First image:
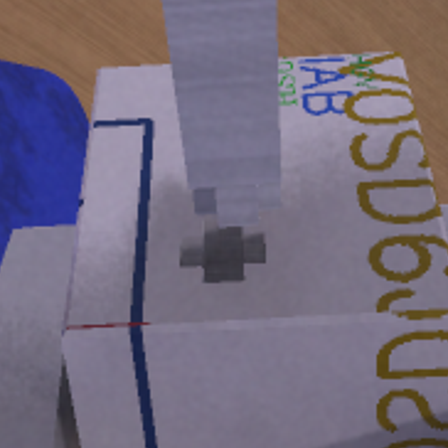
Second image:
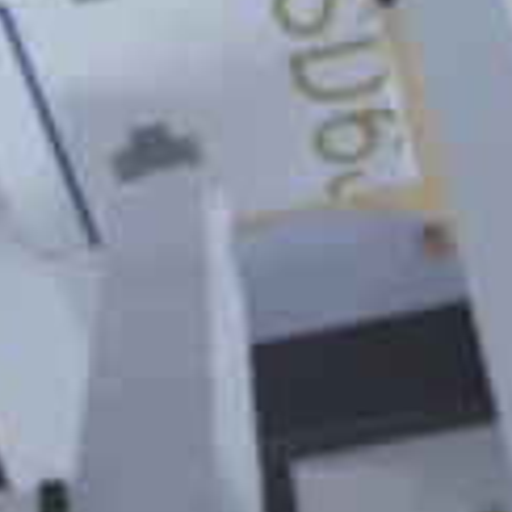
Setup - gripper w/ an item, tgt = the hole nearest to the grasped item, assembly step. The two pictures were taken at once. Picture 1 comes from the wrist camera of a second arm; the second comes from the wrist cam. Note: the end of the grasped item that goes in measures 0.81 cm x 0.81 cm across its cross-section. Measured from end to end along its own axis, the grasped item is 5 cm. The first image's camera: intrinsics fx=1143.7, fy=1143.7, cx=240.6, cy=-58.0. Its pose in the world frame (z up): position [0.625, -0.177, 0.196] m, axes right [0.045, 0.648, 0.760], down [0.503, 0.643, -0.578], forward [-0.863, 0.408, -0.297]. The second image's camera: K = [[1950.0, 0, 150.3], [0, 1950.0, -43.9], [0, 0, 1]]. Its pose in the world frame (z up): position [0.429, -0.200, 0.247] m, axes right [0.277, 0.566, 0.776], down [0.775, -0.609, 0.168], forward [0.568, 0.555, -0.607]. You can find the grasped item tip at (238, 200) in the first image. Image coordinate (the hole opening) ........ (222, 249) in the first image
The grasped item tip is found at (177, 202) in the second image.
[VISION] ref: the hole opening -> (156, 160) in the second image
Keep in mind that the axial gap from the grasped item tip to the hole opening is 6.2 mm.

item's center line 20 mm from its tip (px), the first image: (222, 14)
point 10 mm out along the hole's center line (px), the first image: (216, 172)
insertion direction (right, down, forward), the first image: [0.05, 0.86, 0.51]
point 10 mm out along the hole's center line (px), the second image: (159, 237)
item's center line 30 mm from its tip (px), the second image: (174, 446)
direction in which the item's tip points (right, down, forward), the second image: [0.02, -0.49, 0.87]
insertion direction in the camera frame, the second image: [-0.03, -0.59, 0.81]
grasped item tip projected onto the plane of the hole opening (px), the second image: (175, 155)
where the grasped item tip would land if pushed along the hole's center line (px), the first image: (241, 248)
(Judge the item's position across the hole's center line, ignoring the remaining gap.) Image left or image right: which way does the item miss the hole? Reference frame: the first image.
Image right
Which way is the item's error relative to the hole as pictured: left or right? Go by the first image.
Right
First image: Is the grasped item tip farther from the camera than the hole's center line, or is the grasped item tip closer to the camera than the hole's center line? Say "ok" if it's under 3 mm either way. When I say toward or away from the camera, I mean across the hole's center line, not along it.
ok
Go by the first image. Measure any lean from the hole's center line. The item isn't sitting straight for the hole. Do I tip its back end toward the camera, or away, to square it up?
Toward
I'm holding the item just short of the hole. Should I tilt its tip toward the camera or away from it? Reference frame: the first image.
Away from the camera.
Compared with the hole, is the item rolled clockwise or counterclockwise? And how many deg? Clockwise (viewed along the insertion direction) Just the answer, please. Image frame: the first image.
counterclockwise, 1 degree
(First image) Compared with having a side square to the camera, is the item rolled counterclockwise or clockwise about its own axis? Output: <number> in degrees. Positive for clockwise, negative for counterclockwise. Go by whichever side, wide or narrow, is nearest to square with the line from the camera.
+1
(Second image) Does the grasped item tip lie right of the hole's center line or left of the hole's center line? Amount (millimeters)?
right, 1.7 mm
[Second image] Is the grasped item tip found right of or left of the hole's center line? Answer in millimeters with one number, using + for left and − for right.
-1.7
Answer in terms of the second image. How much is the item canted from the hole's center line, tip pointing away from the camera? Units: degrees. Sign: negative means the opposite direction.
+6
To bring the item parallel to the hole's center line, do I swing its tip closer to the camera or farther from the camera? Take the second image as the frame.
closer
